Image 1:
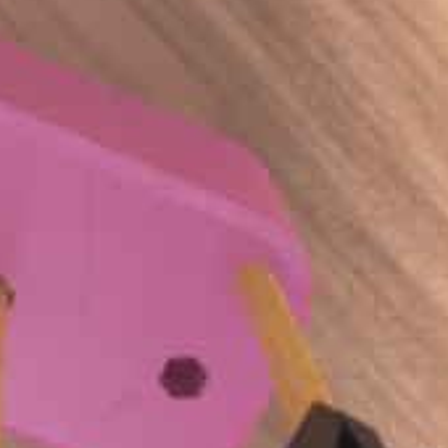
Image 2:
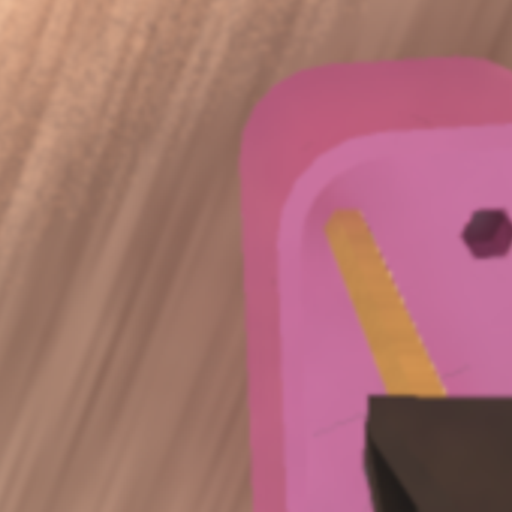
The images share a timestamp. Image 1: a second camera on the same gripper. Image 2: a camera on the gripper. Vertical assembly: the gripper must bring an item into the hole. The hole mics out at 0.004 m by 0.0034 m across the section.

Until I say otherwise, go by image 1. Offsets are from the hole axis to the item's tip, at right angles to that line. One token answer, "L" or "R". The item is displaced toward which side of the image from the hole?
R
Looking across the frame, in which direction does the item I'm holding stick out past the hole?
To the right.
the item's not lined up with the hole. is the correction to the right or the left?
to the left
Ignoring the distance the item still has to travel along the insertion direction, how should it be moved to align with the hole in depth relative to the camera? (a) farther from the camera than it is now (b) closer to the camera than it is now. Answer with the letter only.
a
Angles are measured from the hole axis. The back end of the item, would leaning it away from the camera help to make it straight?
Yes
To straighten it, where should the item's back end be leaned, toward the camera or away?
It should be leaned away from the camera.
